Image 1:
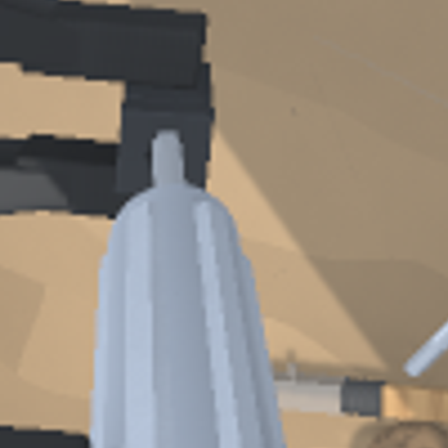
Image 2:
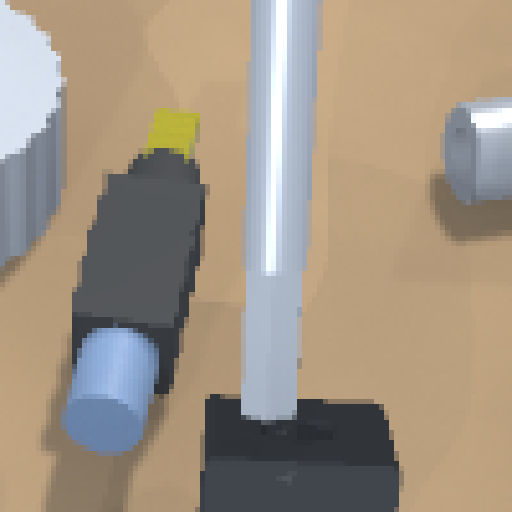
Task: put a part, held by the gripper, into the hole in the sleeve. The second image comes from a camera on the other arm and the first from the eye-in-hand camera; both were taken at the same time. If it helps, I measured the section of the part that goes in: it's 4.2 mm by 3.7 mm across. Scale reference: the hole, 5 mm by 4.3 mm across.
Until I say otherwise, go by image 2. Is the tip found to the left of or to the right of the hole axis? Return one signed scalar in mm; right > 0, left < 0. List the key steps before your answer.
Tip at (268,413), hole at (299,429)
Gap along the axis ≈ 0.9 mm
Pushed straight in, it lands at (267,426)
Its miss has a component of 32.0 px left
Scale that way ≈ 14.77 px/mm
Offset = 32.0 / 14.77 = 2.2 mm
=> -2.2
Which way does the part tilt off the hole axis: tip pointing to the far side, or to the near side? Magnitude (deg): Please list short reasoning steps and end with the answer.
If it were straight, the part would be seen about 71° from end-on
It's seen about 72° from end-on
Its back end leans 72 - 71 = 1° to the far side, so its tip points to the near side
=> Near side, 1°
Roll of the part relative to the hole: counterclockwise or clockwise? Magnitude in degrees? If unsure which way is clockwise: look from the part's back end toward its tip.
Can't tell exactly from this view: probably between 9° clockwise and 28° counterclockwise. I'd look again from closer, or from another side.
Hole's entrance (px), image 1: (163,156)
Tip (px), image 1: (166,144)
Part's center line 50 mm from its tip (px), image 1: (174,263)
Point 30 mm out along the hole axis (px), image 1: (164,231)
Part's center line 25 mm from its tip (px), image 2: (285,24)
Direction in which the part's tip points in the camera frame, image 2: [0.01, 0.89, 0.45]
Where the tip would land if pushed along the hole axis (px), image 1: (166,142)
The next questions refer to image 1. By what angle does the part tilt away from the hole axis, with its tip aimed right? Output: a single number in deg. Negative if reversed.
-1
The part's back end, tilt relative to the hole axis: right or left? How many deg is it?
Right, 1°
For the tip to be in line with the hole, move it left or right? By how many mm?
Left, 0.4 mm
